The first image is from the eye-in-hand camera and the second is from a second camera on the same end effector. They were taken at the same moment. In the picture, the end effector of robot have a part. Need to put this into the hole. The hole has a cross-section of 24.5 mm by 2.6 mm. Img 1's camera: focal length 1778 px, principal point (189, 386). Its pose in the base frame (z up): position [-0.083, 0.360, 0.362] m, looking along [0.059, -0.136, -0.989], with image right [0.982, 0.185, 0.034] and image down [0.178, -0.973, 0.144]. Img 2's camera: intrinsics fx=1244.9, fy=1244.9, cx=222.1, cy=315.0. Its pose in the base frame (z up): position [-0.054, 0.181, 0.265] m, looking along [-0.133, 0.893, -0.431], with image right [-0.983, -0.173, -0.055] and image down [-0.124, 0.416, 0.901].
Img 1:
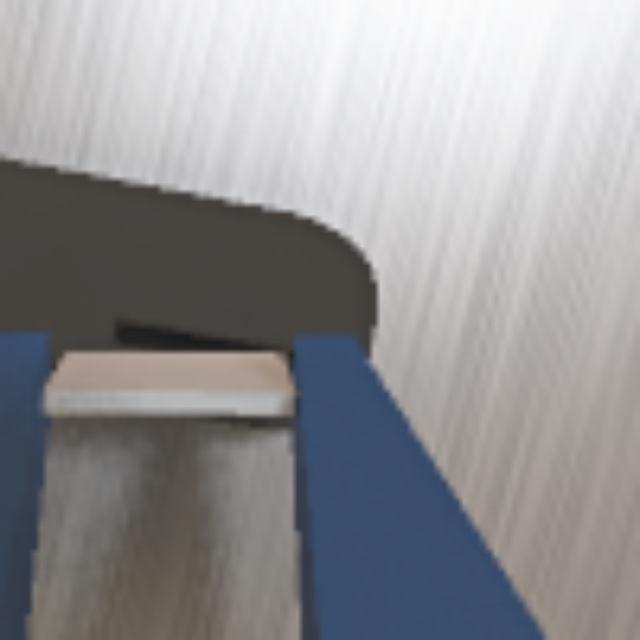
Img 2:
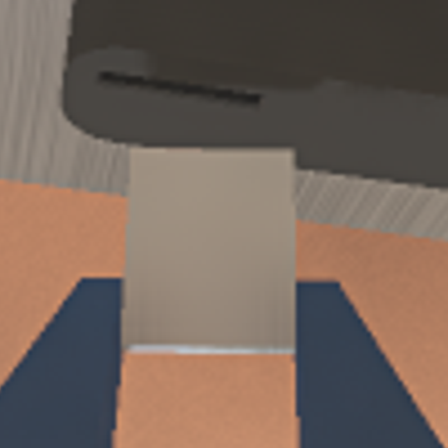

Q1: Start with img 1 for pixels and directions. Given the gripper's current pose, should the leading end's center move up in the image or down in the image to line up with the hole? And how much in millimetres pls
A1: down, 0.2 mm
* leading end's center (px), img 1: (175, 361)
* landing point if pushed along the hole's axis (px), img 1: (172, 349)
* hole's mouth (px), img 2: (181, 90)
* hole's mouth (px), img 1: (218, 351)
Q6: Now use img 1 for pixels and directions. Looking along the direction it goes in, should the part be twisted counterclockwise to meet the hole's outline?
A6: No.
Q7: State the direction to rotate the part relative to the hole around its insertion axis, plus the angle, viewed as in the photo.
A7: clockwise, 10°
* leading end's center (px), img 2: (212, 152)
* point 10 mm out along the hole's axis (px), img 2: (176, 145)
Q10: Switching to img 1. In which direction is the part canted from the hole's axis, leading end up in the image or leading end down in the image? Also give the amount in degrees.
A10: 0°
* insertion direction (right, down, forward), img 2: [0.06, -0.90, 0.43]
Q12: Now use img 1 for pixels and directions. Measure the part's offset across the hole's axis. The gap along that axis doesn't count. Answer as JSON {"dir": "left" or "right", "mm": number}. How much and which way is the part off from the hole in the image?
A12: {"dir": "left", "mm": 5.4}
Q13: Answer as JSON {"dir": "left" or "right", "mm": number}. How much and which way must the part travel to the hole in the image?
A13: {"dir": "right", "mm": 5.4}
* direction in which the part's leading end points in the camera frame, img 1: [0.01, -0.14, 0.99]
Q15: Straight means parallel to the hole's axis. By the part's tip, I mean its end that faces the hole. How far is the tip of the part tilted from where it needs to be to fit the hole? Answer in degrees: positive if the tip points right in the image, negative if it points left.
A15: +2°
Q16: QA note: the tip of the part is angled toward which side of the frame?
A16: Right
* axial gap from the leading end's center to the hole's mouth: 10.7 mm
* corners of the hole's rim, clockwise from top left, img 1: (118, 321), (321, 358), (317, 380), (114, 343)
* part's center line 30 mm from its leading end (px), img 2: (208, 337)
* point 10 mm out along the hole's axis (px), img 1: (222, 362)
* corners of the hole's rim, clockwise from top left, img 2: (101, 73), (262, 97), (258, 107), (99, 83)
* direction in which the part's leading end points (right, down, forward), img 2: [0.01, -0.91, 0.42]
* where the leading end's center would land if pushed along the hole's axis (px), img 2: (216, 92)
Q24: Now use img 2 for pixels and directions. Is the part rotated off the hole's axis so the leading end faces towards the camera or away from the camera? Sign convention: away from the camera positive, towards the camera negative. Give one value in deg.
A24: 0
